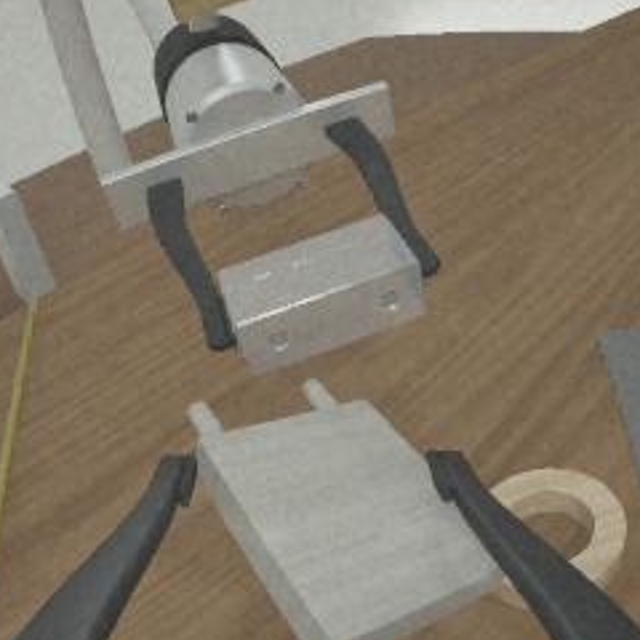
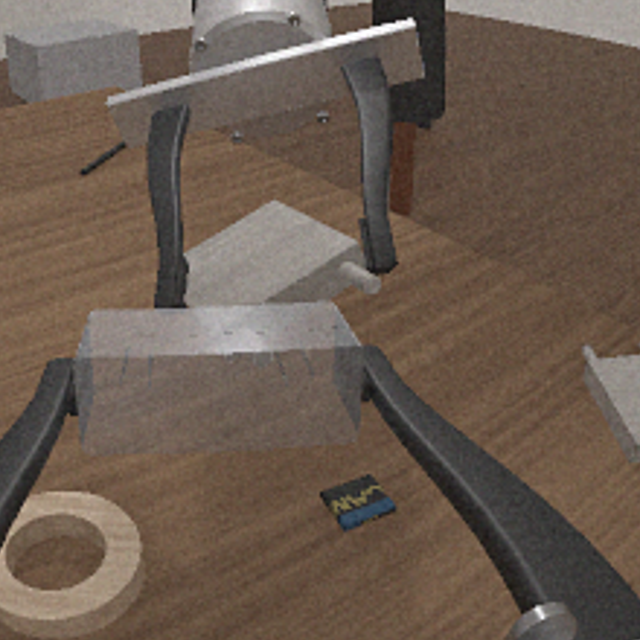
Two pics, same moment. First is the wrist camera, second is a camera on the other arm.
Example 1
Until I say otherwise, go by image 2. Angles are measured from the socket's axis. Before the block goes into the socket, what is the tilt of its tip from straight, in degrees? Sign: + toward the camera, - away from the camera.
-6°

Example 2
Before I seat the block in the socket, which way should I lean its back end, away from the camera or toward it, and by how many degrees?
Away from the camera, by 6 degrees.

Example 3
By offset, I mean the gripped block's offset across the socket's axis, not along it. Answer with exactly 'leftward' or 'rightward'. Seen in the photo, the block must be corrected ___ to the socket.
leftward

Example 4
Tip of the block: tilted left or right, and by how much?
Right by 14°

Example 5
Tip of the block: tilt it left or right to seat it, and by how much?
Left by 14°

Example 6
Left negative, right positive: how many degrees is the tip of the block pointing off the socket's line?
14°
